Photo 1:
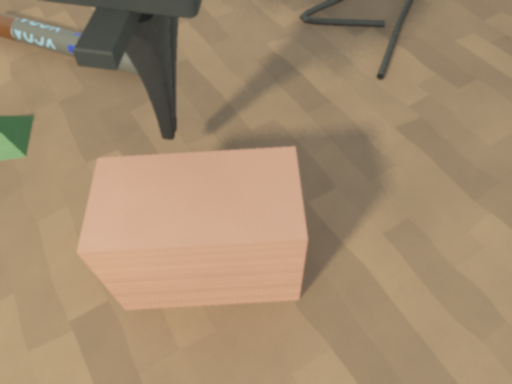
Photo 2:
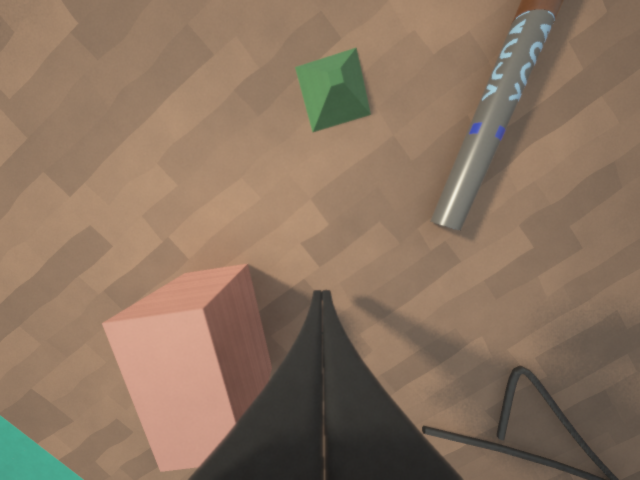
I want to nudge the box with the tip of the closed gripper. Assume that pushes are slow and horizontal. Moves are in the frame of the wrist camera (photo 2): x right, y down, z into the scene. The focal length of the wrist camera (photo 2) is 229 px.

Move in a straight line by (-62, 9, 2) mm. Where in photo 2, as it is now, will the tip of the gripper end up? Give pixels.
(207, 310)

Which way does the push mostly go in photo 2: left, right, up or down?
left

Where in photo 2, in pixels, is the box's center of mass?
(210, 351)

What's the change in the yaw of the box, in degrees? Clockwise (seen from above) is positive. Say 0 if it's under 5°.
-36
